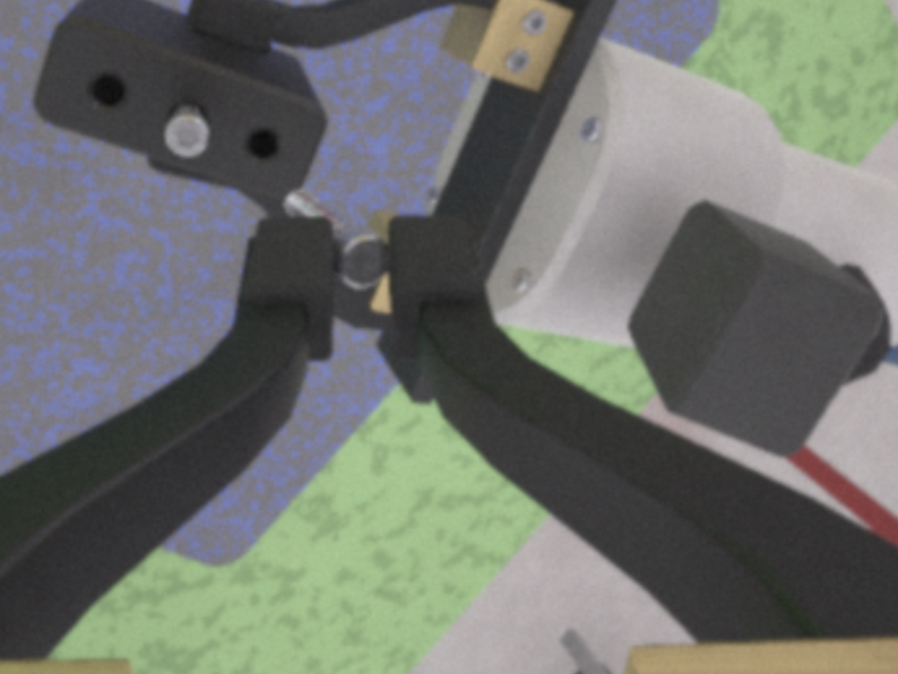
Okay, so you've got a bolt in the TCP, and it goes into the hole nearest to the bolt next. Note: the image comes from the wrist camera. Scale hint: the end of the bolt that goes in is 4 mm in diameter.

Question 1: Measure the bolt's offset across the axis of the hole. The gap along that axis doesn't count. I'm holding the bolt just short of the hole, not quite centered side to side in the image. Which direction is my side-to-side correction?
Leftward.

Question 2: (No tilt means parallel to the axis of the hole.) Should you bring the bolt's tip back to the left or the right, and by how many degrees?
The right, 13.5°
